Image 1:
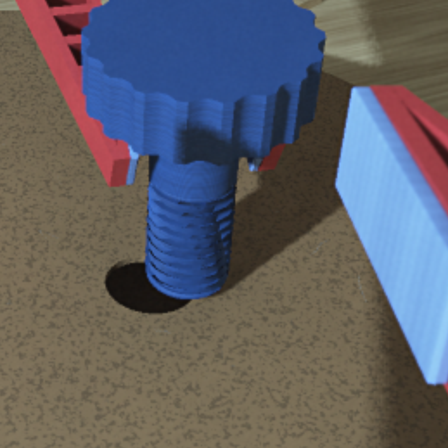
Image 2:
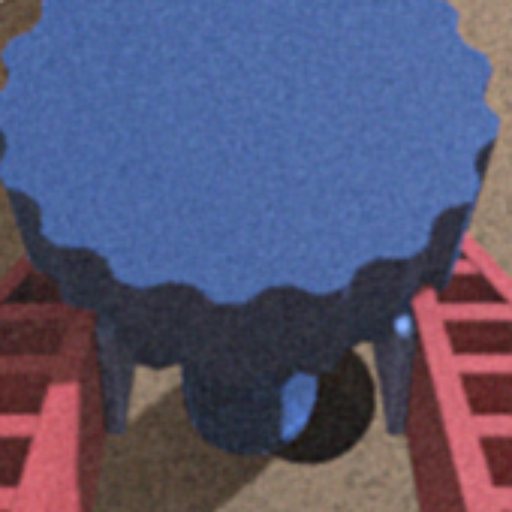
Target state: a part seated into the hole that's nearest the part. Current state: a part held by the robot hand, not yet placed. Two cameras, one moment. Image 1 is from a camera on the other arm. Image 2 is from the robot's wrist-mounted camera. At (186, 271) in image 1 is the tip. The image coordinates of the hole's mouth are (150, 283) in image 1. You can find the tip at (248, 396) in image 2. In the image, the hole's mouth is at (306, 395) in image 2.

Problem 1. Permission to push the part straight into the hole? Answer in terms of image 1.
No. Tilt the part's top 2 deg right and 7 deg away from the camera, pivoting on its tip. Move the part 8.2 mm left and 3.3 mm towards the camera. Then push it straight in.
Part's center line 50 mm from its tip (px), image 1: (197, 100)
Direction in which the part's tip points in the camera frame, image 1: [0.05, 0.79, 0.61]
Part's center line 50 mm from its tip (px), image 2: (245, 194)
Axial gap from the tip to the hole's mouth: 2.4 mm
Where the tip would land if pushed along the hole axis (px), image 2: (249, 402)
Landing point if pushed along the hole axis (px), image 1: (185, 279)
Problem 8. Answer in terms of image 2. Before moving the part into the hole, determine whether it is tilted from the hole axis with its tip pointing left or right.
Left
